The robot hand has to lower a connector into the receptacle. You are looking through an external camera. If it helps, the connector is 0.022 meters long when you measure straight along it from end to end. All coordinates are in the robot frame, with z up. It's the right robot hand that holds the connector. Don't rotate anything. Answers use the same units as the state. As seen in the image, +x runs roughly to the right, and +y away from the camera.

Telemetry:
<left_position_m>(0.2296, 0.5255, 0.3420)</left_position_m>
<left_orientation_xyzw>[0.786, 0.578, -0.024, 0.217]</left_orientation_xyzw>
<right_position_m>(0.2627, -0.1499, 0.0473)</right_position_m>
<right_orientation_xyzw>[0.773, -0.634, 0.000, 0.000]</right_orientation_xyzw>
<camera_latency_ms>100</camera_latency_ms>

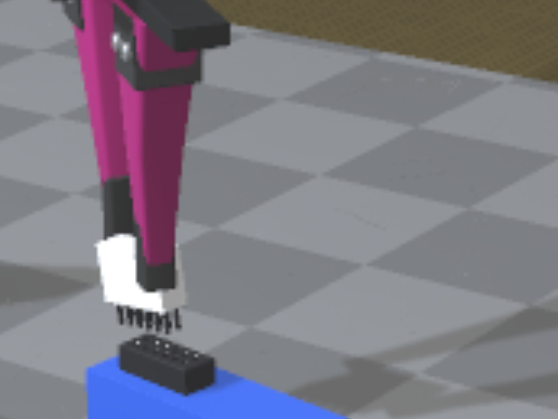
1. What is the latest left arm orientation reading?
[0.786, 0.578, -0.024, 0.217]
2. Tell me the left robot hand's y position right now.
0.5255 m
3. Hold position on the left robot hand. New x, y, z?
(0.2296, 0.5255, 0.3420)
